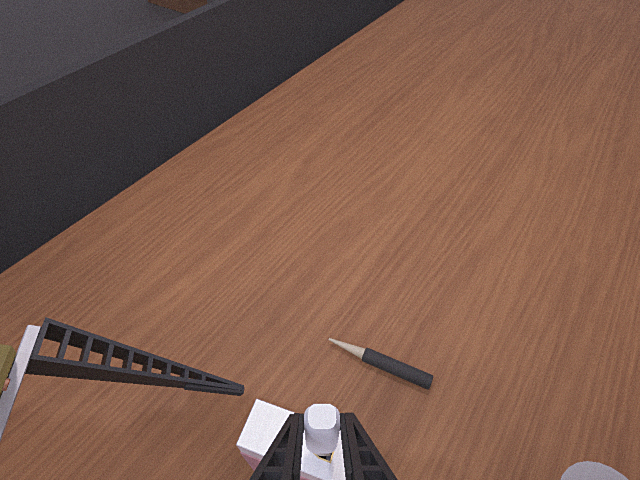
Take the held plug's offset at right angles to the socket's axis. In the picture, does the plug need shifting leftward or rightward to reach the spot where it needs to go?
It needs shifting rightward.
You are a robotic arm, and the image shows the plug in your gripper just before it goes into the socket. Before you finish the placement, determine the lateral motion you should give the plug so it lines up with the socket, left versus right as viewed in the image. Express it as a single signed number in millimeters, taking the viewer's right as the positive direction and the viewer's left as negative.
+1.3 mm
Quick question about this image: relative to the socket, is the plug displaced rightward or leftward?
It's displaced leftward.
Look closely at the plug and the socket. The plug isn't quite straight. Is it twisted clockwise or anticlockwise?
anticlockwise
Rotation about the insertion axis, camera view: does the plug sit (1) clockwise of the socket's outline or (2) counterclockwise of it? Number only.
2
